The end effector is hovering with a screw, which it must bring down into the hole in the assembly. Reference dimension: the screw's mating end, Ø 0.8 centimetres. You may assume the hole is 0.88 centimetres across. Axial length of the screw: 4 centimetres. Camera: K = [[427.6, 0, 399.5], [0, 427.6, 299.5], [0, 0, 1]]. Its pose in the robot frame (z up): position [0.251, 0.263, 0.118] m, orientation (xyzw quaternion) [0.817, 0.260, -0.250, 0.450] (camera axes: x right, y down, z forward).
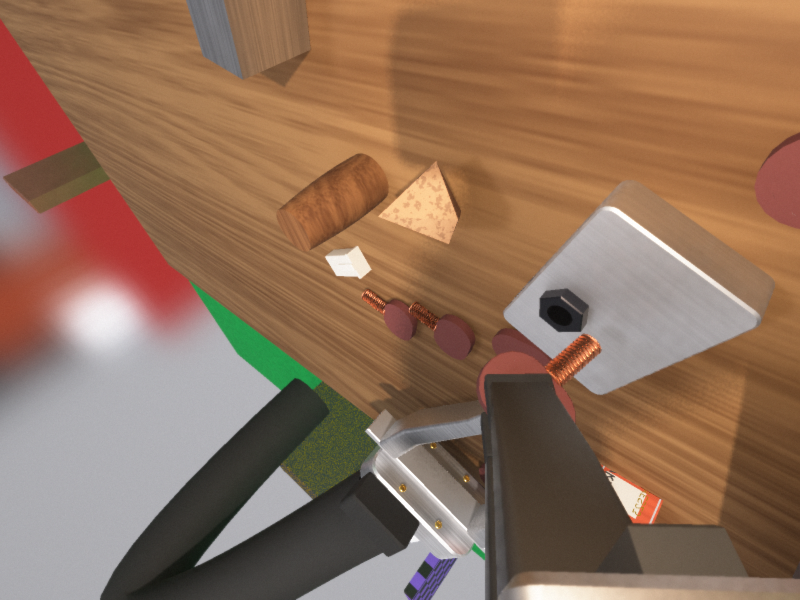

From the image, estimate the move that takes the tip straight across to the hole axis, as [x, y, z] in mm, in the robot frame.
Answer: [-11.9, -4.9, 0.0]
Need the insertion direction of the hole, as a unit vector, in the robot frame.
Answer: [0.00, 0.00, -1.00]
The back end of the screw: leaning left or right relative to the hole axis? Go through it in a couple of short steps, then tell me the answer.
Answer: Tip at (591, 343)
10 mm back along its center line: (569, 362)
If it were straight, that would be at (577, 364)
The difference has a component of 7.6 px left
At about 3.54 px/mm, that's 7.6 / 3.54 = 2.1 mm
Its back end leans asin(2.1 / 10) = 12° that way, so its tip points right
Answer: left
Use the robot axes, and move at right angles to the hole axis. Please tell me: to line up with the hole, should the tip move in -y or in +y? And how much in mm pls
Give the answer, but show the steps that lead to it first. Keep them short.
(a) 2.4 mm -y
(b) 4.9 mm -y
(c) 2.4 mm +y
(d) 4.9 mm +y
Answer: Move right ≈ -12.7 mm, along [0.98, 0.21, 0.00]
Move away from the camera ≈ 2.3 mm, along [0.21, -0.98, 0.00]
y: -12.7 × 0.21 + 2.3 × -0.98 = -4.9 mm
Answer: b
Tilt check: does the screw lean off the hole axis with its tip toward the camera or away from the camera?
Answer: toward
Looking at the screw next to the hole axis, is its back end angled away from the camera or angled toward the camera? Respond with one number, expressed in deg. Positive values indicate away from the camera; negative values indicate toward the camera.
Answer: 12
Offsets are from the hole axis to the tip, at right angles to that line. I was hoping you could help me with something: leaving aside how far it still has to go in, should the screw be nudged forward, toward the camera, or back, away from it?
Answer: back
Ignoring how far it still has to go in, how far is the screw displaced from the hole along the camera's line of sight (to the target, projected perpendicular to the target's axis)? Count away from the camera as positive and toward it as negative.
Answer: -2.3 mm
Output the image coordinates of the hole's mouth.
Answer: (559, 315)
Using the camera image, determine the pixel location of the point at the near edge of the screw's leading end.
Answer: (594, 338)
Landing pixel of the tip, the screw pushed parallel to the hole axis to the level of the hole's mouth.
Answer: (597, 333)
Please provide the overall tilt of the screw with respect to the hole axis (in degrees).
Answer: 17°
